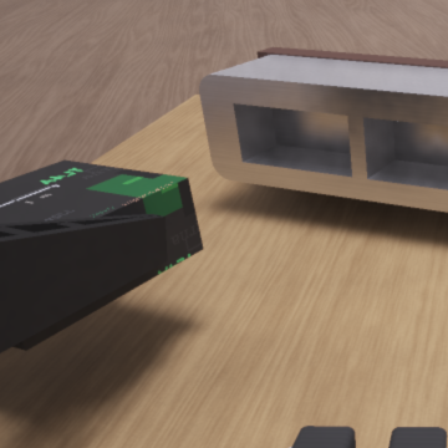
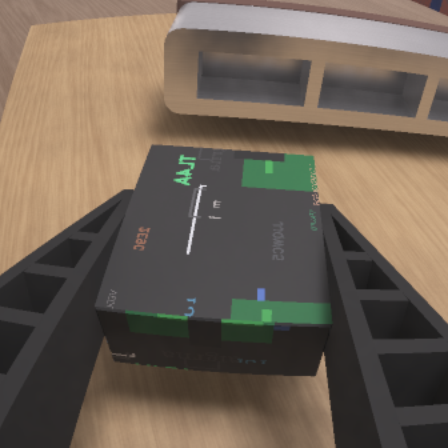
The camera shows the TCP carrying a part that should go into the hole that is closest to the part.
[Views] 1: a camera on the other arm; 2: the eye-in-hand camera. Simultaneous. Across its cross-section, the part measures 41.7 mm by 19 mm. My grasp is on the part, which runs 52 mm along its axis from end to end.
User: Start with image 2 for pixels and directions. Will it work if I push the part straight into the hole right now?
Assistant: No. Tilt the part's tail end 2.7° right, pivoting on its leading end. Shift the part 6.2 mm right and 1.5 mm away from the camera. Then push it straight in.
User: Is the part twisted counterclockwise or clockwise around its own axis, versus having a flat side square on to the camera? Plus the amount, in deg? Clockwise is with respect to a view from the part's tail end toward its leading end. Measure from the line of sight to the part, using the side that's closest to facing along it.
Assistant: Counterclockwise, 3.9°
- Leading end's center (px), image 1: [134, 203]
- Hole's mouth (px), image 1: [292, 140]
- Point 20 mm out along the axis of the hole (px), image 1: [256, 158]
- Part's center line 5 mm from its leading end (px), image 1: [119, 210]
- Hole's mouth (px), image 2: [253, 79]
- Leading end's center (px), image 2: [231, 178]
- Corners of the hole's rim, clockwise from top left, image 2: [198, 51], [311, 60], [303, 106], [196, 98]
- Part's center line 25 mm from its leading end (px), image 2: [223, 246]
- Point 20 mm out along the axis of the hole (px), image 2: [253, 103]
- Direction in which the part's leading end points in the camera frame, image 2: [-0.02, -0.61, 0.79]
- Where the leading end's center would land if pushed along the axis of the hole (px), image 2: [236, 75]
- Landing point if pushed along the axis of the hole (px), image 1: [275, 134]
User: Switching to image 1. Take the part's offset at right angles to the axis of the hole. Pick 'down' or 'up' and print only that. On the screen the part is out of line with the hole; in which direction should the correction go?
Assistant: down
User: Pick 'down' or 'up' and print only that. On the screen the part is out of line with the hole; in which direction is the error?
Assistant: up
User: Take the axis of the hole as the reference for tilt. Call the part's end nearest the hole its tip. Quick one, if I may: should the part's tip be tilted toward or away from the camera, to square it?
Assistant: Away
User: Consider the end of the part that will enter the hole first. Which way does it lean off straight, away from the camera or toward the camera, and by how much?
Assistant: Toward the camera, 2.4°
